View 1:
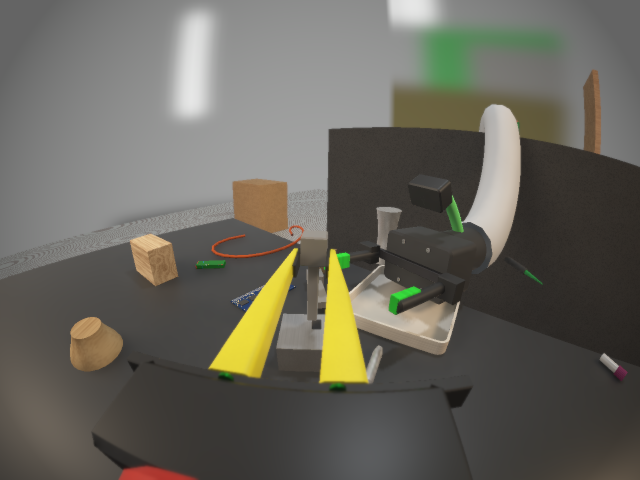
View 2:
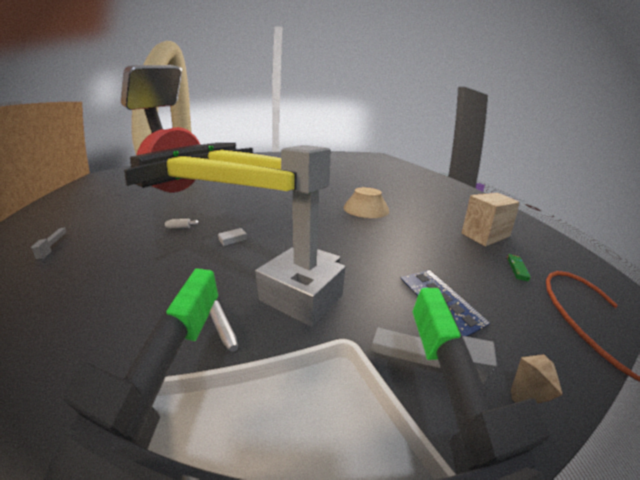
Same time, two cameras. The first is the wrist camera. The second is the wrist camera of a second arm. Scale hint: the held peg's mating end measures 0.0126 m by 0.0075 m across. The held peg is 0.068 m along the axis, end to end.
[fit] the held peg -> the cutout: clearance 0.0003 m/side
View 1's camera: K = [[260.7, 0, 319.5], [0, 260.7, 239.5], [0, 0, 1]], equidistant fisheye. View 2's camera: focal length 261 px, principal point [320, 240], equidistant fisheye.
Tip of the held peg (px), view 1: [312, 315]
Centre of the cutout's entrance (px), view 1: [316, 324]
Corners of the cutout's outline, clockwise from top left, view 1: [311, 319], [321, 319], [321, 329], [311, 329]
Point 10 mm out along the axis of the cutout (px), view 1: [316, 314]
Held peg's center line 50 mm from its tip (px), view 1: [314, 258]
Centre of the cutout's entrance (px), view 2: [302, 279]
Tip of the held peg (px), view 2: [305, 264]
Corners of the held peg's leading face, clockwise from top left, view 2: [293, 263], [301, 258], [317, 265], [309, 271]
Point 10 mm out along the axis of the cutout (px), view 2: [302, 265]
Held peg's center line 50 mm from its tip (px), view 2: [305, 182]
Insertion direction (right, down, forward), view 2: [-0.03, 0.90, 0.44]
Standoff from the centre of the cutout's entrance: 9 mm
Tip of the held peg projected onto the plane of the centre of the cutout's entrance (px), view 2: [305, 276]
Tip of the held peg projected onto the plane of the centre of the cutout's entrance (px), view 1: [312, 324]
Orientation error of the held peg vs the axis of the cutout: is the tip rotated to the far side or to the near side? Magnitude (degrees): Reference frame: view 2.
Far side, 1 degree
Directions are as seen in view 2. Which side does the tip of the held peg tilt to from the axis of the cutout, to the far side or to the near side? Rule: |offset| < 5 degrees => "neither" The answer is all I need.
neither
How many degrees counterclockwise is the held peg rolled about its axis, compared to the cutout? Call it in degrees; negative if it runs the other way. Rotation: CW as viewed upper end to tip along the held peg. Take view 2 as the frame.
-4
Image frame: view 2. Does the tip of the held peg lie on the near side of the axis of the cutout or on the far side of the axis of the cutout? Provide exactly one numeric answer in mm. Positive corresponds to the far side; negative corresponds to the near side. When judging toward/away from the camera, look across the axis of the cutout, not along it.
3
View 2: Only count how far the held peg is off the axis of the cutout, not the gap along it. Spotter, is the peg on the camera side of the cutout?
No
